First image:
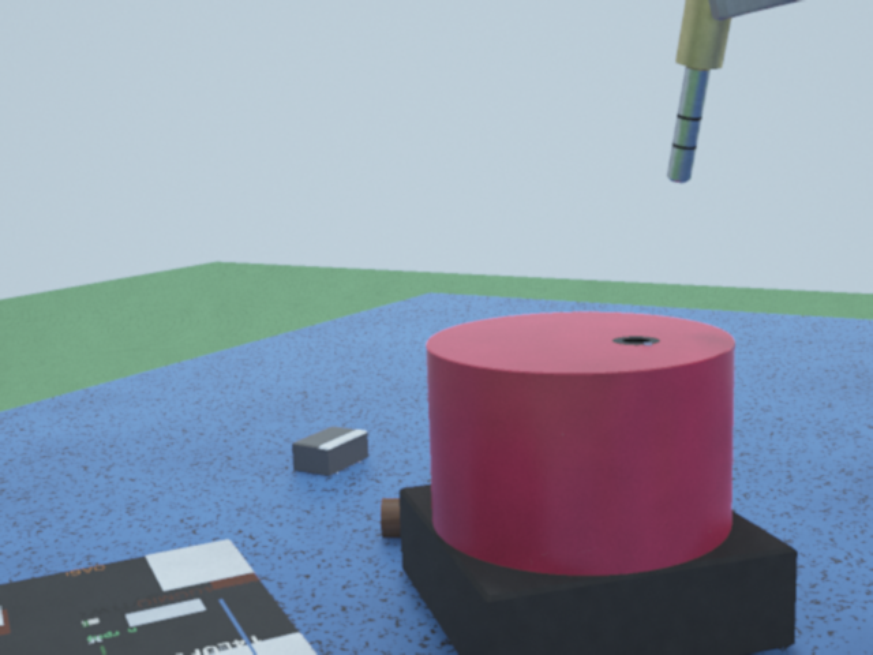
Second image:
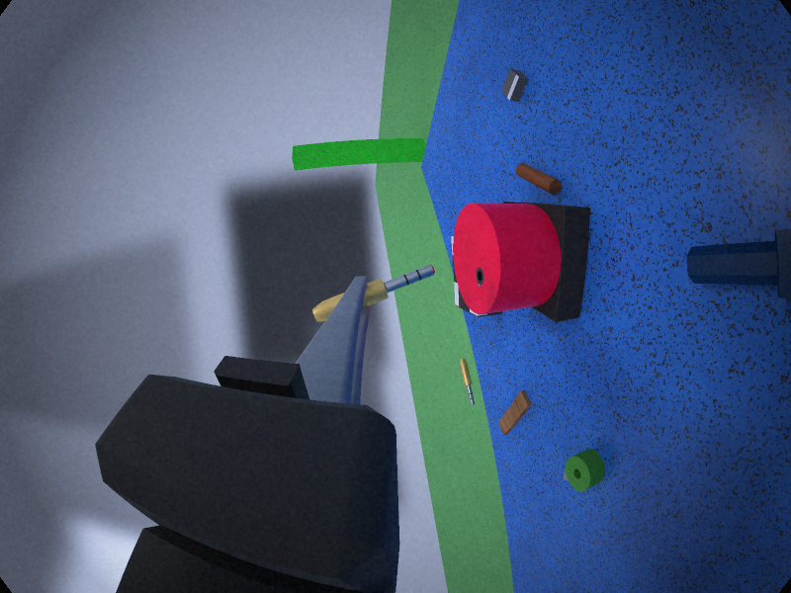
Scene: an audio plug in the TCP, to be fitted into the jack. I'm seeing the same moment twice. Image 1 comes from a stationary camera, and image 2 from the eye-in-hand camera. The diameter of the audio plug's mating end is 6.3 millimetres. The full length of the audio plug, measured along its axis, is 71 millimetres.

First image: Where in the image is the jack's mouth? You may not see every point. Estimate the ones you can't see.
(636, 340)

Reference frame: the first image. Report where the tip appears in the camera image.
(678, 180)

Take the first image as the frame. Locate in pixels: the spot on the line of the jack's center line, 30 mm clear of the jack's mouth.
(636, 221)

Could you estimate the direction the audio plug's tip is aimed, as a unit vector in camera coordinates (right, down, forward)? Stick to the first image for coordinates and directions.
[-0.08, 0.91, 0.42]

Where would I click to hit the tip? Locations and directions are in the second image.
(433, 269)

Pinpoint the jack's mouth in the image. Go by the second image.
(479, 276)

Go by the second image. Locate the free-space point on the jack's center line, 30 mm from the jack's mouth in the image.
(438, 280)

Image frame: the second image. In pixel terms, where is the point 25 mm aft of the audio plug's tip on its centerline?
(392, 285)

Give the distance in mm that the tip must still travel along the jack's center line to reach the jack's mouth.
38.7 mm

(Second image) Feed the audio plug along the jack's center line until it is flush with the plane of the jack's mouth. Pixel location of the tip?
(493, 264)

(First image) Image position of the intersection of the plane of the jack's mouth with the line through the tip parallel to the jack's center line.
(677, 326)

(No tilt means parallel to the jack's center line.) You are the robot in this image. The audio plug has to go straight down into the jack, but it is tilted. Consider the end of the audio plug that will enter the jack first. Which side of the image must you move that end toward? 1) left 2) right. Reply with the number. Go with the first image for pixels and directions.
2

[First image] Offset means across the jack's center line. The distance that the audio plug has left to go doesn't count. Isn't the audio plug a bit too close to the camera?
No

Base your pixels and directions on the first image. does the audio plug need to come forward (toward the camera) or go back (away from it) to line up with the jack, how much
forward, 19.3 mm

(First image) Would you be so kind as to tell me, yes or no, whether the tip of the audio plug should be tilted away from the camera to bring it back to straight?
No

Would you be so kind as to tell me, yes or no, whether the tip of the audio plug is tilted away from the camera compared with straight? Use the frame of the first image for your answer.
Yes
